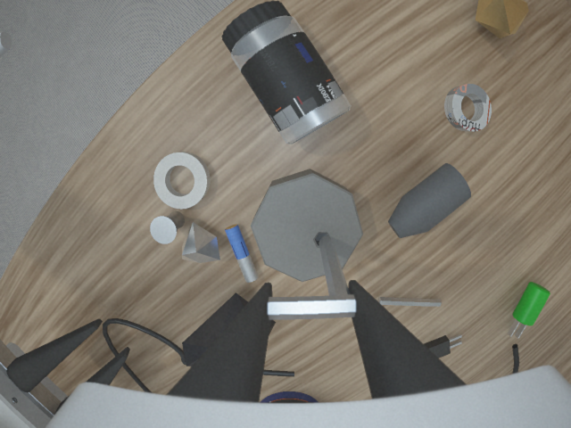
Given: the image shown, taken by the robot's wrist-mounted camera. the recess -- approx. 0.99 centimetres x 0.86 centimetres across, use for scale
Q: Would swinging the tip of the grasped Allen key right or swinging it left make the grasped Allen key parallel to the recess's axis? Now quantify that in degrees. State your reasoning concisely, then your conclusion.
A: Tip at x=325, y=242
50 mm back along its center line: x=333, y=272
If it were straight, that would be at x=336, y=273
The difference has a component of 2.2 px left
At about 1.99 px/mm, that's 2.2 / 1.99 = 1.1 mm
Its tail end leans asin(1.1 / 50) = 1° that way, so its tip points right
Final answer: left, 1°
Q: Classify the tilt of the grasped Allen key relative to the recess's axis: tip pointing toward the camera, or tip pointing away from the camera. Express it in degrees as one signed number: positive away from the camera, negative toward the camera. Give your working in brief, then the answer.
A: Tip at x=325, y=242
50 mm back along its center line: x=333, y=272
If it were straight, that would be at x=336, y=273
The difference has a component of 1.6 px toward the camera
At about 1.79 px/mm, that's 1.6 / 1.79 = 0.9 mm
Its tail end leans asin(0.9 / 50) = 1° that way, so its tip points away from the camera
Final answer: 1
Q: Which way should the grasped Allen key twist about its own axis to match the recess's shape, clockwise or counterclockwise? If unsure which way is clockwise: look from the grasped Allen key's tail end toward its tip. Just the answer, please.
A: clockwise
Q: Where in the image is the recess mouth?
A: x=322, y=240
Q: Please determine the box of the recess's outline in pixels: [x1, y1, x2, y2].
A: [315, 233, 329, 246]
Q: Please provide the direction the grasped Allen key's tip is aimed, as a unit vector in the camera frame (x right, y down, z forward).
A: [0.04, -0.23, 0.97]
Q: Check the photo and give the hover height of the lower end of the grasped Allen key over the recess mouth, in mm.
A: 1.4 mm
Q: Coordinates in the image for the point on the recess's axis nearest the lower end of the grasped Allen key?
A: x=322, y=240
